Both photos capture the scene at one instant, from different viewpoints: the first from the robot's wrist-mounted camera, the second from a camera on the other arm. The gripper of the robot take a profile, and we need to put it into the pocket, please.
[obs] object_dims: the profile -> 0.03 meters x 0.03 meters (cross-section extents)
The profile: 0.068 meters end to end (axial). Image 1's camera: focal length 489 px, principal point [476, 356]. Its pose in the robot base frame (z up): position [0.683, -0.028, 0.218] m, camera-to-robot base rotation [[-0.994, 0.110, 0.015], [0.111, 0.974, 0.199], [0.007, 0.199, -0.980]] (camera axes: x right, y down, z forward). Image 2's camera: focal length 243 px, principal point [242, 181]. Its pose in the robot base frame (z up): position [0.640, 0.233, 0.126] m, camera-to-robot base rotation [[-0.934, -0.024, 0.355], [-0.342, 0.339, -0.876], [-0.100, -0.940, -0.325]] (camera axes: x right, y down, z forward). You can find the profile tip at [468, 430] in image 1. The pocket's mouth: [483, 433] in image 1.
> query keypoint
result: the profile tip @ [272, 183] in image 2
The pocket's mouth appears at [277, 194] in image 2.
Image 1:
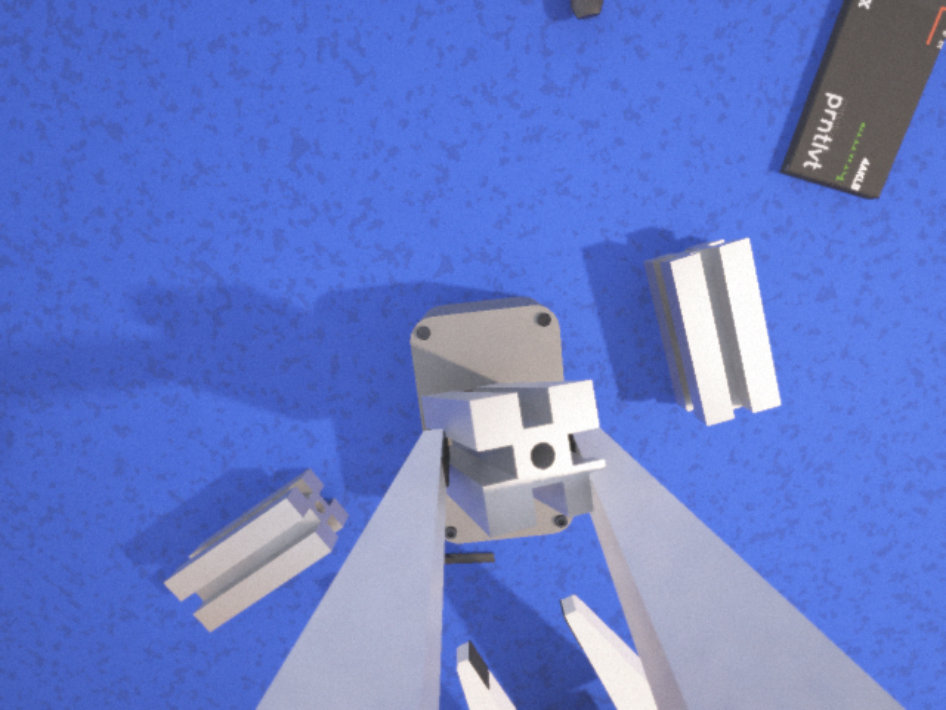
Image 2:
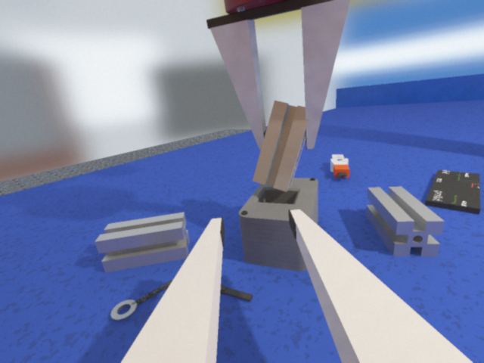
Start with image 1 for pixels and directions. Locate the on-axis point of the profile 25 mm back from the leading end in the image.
[488, 437]
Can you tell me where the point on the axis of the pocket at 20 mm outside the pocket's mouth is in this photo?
[485, 454]
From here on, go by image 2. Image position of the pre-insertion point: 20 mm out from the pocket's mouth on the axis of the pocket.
[276, 173]
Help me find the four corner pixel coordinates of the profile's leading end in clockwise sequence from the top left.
[252, 180], [261, 177], [290, 186], [286, 191]
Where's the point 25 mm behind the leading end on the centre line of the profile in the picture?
[280, 157]
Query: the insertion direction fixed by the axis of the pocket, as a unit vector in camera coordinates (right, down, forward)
[0.10, 0.94, 0.33]
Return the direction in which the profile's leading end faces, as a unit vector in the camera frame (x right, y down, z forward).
[-0.25, 0.95, 0.21]
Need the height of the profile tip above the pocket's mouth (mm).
8.3
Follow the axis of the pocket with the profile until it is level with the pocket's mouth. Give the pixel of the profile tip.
[273, 192]
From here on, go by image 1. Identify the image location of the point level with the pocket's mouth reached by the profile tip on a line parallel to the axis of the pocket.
[468, 423]
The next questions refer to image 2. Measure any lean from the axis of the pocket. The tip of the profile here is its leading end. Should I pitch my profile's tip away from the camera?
Yes.
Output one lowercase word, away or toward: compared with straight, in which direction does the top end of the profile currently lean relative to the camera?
away
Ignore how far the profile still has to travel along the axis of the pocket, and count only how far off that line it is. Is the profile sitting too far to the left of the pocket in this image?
Yes
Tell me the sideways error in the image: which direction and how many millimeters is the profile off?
Left, 4.0 mm
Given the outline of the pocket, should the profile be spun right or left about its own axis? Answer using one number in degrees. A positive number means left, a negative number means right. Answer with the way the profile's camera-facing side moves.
0.5
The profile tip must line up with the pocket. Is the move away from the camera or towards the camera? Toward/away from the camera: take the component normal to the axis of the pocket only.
Towards
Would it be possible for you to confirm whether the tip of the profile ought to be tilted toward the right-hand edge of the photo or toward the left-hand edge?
It ought to be tilted toward the right-hand edge.
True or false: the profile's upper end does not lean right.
false
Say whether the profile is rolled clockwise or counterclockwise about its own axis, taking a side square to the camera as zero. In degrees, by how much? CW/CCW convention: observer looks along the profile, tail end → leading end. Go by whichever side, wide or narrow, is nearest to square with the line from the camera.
8.7° clockwise
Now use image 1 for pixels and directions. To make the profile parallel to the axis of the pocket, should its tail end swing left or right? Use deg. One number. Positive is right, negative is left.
-15.3
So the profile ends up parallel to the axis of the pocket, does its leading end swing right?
Yes
